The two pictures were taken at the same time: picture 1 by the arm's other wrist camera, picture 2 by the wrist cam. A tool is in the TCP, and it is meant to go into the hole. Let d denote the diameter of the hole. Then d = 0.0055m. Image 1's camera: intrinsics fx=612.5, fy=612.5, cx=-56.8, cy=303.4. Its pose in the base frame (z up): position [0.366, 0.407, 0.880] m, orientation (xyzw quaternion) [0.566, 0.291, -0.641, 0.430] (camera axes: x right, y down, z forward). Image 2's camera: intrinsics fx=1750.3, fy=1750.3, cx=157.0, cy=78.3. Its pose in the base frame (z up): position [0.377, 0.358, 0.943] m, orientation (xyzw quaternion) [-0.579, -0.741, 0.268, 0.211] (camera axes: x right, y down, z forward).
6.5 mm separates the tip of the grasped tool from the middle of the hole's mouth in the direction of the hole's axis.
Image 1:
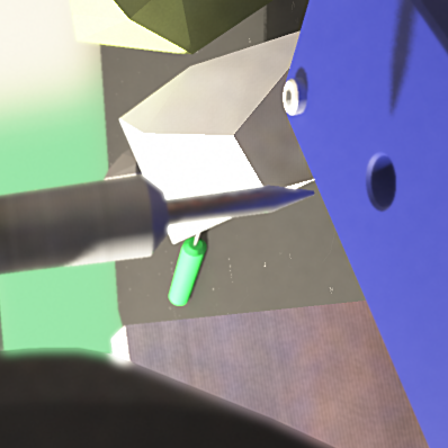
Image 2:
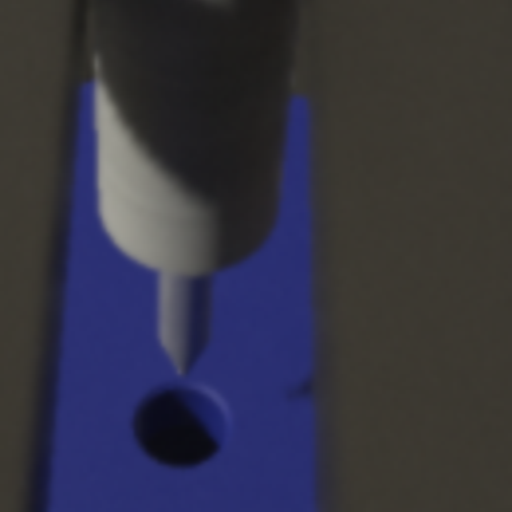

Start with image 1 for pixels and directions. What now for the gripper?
It's lined up and straight, so guide it straight in.
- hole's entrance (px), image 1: (380, 182)
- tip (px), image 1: (313, 192)
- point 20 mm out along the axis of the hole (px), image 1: (181, 209)
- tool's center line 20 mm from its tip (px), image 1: (121, 218)
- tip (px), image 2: (183, 373)
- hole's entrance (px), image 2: (182, 424)
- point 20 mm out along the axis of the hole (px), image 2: (187, 238)
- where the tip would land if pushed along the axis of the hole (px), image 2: (182, 427)
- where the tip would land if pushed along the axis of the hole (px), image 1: (381, 183)
